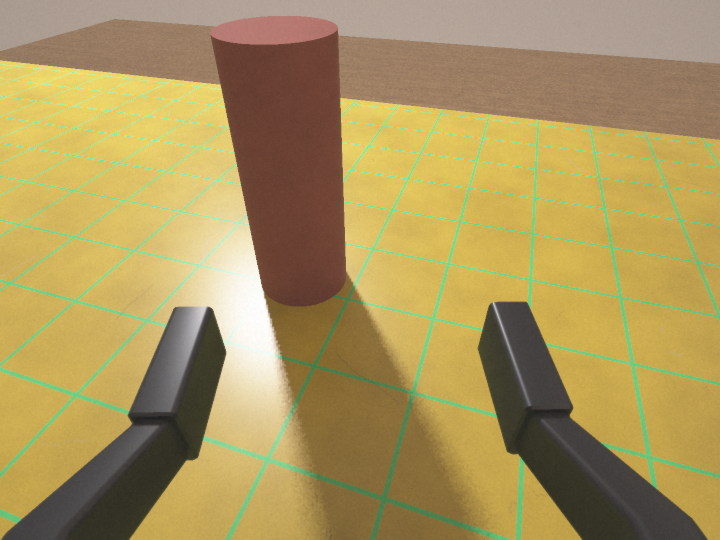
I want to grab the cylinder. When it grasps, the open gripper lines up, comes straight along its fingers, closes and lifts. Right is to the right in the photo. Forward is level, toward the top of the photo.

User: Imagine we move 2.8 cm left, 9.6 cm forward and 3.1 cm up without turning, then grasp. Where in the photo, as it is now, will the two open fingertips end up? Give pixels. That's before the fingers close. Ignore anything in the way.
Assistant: (190, 72) and (363, 70)

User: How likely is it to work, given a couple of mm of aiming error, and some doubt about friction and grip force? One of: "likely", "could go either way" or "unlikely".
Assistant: likely

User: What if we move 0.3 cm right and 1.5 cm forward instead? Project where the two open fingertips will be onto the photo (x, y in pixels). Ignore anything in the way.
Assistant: (246, 287) and (481, 283)

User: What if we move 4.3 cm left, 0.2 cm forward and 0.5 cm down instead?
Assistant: (53, 338) and (304, 334)

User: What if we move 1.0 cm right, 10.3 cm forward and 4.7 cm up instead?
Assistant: (292, 14) and (471, 12)

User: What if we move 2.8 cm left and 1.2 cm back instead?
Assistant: (80, 371) and (367, 366)

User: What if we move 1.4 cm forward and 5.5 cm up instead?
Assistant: (174, 63) and (519, 59)

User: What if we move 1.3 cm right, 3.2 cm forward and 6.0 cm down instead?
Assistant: (307, 372) and (470, 369)

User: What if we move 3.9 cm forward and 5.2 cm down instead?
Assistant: (274, 345) and (436, 342)
